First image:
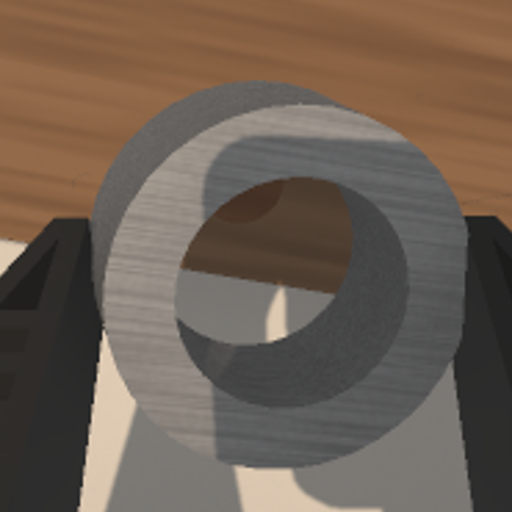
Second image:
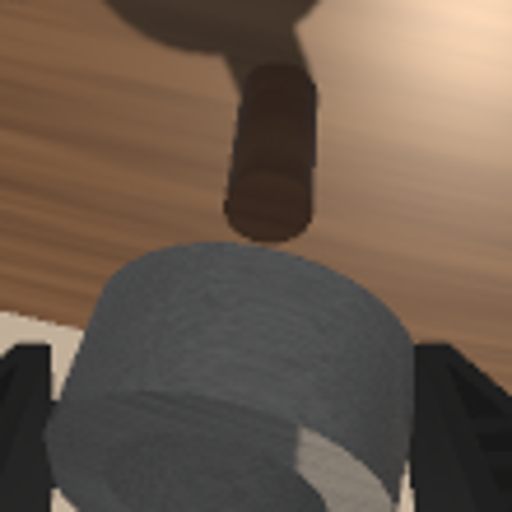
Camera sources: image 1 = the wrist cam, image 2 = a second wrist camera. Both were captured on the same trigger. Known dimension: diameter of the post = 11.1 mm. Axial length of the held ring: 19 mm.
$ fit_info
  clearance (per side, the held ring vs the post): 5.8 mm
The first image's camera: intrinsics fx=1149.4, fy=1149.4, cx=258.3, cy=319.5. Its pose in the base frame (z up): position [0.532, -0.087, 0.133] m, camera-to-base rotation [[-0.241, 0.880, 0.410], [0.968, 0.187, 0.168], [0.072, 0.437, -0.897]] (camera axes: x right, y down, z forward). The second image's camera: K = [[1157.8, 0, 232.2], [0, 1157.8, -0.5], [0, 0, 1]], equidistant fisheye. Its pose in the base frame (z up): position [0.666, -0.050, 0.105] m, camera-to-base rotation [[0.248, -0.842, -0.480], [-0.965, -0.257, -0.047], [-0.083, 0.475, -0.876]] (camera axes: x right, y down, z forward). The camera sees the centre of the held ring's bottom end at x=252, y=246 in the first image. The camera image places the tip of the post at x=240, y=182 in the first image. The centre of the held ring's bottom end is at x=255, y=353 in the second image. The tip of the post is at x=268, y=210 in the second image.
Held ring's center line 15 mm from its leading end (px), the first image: x=285, y=285
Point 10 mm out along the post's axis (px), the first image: x=244, y=209
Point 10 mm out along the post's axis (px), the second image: x=263, y=263
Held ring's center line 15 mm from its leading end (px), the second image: x=222, y=467
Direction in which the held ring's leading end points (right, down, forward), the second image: [0.23, -0.57, 0.79]
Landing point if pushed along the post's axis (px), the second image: x=268, y=216
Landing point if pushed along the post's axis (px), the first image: x=240, y=175
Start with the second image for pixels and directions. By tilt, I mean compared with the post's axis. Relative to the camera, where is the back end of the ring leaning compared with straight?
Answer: Away from the camera
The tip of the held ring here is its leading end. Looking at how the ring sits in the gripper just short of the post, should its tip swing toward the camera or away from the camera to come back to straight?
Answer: Its tip should swing 8° away from the camera.
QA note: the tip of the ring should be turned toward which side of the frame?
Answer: Left
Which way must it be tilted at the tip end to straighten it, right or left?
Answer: left
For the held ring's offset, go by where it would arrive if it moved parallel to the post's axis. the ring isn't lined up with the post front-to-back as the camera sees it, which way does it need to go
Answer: forward, toward the camera
